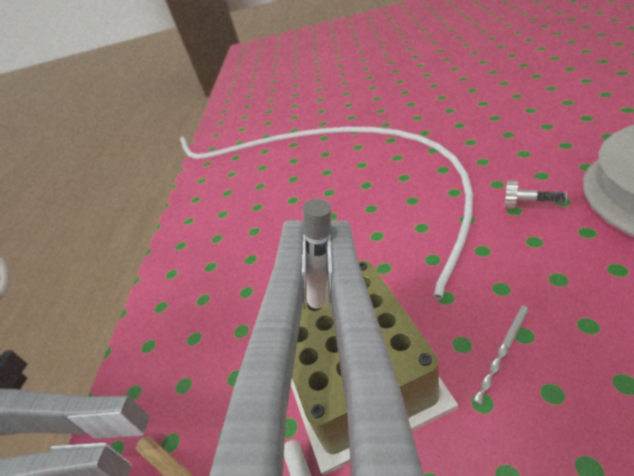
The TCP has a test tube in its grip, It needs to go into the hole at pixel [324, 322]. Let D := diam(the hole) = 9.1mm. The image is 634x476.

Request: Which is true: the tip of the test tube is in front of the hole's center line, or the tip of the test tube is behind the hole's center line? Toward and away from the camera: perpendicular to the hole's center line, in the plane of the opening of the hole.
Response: In front

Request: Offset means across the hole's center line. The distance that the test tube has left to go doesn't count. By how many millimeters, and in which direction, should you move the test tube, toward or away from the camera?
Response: 6.7 mm away from the camera
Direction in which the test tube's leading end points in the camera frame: [0.00, 0.74, 0.67]
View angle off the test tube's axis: 39°
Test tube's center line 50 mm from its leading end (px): (317, 212)
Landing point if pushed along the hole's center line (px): (328, 333)
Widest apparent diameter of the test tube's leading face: 17 px
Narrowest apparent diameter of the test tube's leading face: 14 px
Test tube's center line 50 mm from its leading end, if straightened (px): (286, 215)
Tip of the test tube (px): (317, 301)

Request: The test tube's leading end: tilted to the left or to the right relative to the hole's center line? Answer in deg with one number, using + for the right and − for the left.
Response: -12

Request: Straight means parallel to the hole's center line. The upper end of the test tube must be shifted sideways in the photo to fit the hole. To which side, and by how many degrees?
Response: Left, 12°
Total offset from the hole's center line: 0.67 cm
